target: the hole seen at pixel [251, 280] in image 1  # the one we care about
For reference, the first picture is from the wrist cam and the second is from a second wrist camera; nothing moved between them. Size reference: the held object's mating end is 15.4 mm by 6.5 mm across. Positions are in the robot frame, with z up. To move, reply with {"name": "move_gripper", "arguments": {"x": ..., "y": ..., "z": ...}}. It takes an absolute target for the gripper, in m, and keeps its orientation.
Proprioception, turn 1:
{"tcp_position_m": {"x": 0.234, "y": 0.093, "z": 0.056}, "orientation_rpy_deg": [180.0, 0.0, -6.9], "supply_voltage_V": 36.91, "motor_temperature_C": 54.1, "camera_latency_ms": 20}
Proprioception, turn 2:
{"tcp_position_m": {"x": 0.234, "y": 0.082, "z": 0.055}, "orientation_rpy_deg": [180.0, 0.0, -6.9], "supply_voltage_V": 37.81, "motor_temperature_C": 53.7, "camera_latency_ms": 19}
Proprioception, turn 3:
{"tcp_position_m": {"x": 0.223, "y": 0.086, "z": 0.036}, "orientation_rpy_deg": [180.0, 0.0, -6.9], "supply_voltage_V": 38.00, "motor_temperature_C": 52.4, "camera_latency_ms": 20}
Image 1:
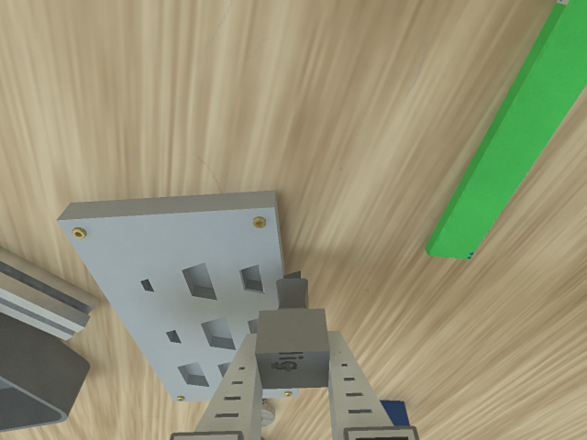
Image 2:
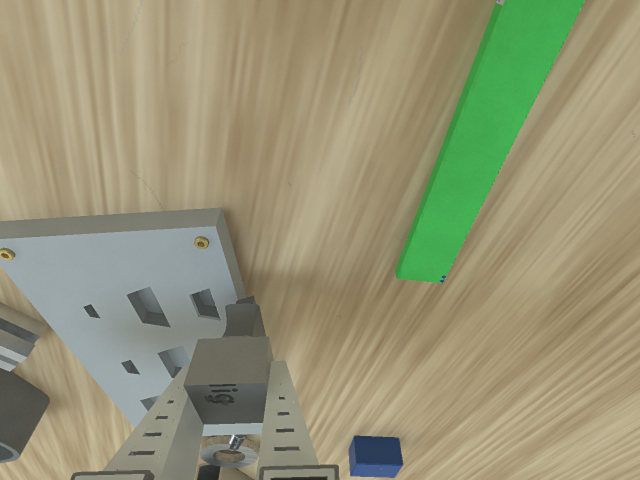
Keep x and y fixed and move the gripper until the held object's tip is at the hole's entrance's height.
{"name": "move_gripper", "arguments": {"x": 0.223, "y": 0.086, "z": 0.034}}
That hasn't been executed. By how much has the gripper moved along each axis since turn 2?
{"x": -0.011, "y": 0.004, "z": -0.019}
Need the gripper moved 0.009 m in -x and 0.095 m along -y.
{"name": "move_gripper", "arguments": {"x": 0.214, "y": -0.009, "z": 0.036}}
